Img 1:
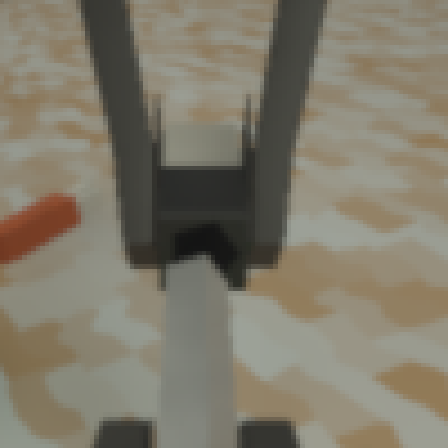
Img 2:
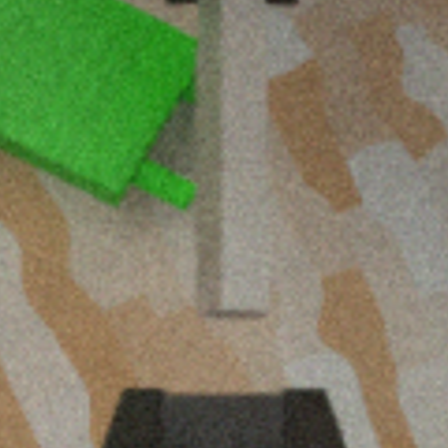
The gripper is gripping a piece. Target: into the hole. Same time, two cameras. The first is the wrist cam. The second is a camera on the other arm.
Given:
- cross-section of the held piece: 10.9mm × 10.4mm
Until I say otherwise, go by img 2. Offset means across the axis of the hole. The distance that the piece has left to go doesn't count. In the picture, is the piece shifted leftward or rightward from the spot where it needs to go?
It's shifted rightward.

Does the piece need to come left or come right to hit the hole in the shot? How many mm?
Left, 2 mm

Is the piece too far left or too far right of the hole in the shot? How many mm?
Right, 2 mm
